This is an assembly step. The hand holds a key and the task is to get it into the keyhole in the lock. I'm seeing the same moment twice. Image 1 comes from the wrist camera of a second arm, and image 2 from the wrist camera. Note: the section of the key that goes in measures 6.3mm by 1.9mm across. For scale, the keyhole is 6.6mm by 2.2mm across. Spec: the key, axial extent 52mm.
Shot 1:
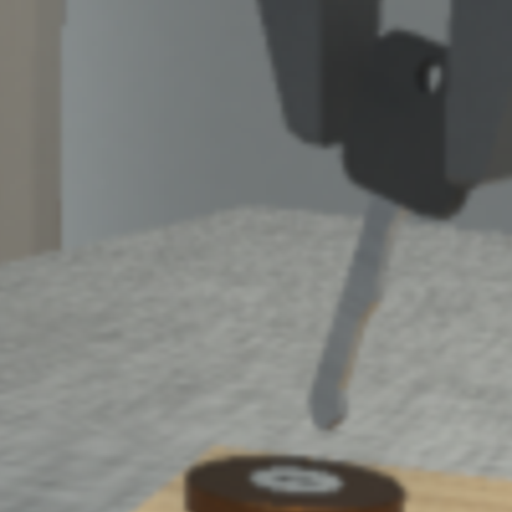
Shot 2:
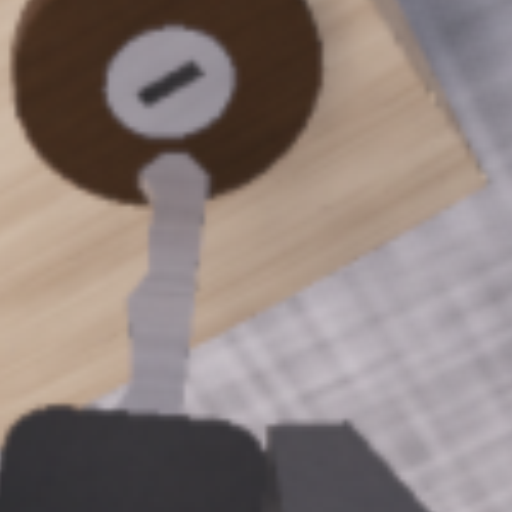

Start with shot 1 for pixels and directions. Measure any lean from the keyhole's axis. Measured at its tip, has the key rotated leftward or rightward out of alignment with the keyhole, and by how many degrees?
Leftward, 14°
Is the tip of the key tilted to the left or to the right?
The tip is tilted to the left.
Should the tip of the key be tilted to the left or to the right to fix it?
The tip should be tilted to the right.
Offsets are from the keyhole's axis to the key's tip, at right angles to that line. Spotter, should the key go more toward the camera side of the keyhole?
Yes
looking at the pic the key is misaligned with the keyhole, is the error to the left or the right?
to the right
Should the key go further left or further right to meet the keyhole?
left
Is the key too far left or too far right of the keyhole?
right
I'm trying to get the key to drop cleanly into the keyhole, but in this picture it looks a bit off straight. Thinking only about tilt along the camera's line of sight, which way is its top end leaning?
Toward the camera
